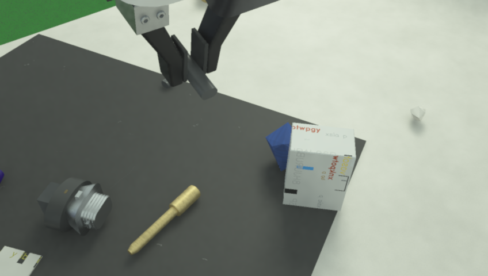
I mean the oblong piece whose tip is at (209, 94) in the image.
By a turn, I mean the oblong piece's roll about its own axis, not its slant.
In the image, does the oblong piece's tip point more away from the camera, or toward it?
Toward
